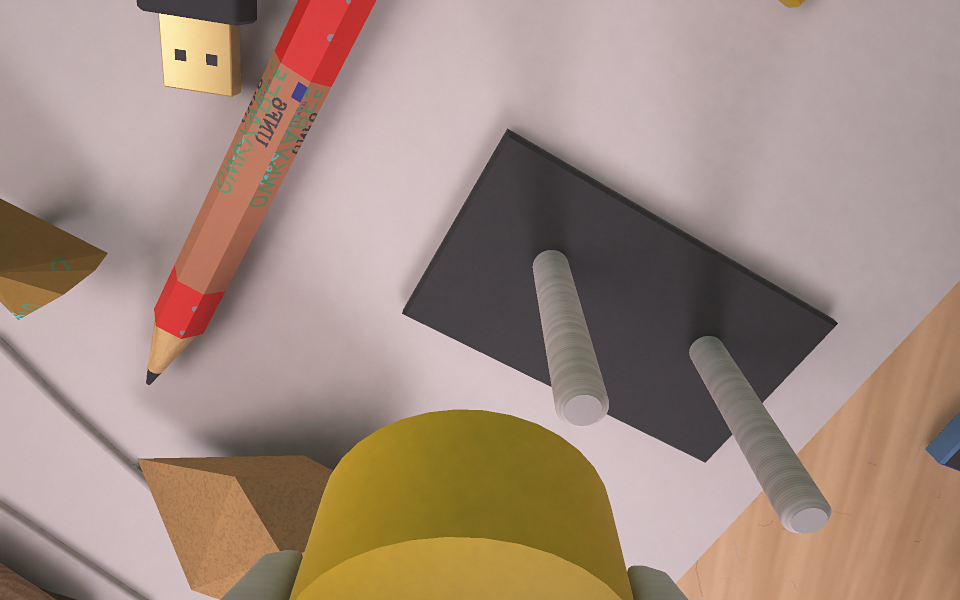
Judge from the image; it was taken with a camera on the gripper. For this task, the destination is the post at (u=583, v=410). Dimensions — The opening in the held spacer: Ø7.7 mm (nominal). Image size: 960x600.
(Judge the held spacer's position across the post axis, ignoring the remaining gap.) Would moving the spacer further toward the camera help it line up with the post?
No
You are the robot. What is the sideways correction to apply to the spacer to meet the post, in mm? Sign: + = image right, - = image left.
+14 mm
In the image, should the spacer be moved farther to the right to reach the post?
Yes
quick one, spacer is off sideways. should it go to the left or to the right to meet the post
to the right
